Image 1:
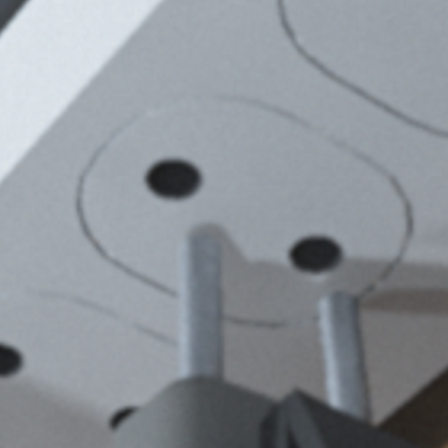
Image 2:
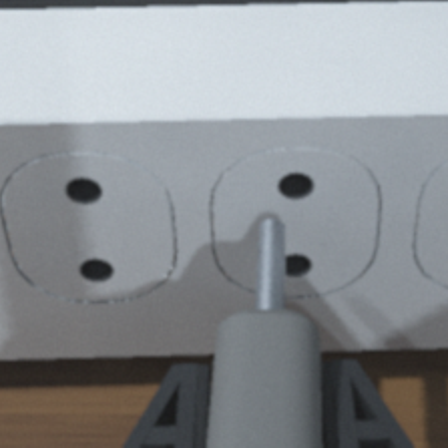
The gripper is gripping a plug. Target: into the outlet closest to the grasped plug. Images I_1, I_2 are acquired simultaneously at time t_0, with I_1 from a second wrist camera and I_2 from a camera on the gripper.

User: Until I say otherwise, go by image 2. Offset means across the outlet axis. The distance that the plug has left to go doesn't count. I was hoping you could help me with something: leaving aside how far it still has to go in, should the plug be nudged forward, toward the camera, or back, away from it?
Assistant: forward
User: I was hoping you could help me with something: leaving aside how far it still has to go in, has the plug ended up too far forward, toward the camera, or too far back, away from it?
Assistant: back
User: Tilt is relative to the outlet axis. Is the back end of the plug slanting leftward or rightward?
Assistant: It slants leftward.
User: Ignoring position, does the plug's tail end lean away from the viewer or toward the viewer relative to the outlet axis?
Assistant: Away
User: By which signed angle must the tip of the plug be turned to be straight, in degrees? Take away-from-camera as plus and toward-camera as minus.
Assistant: +6°
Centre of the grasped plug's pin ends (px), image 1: (270, 273)
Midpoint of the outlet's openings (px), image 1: (246, 218)
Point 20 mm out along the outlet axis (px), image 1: (245, 380)
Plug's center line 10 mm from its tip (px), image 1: (276, 357)
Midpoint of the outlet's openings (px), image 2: (295, 227)
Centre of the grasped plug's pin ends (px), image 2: (273, 259)
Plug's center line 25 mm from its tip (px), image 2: (268, 405)
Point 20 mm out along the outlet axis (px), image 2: (302, 329)
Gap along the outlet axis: 1.4 mm
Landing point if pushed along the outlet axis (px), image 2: (272, 253)
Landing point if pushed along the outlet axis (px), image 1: (270, 263)
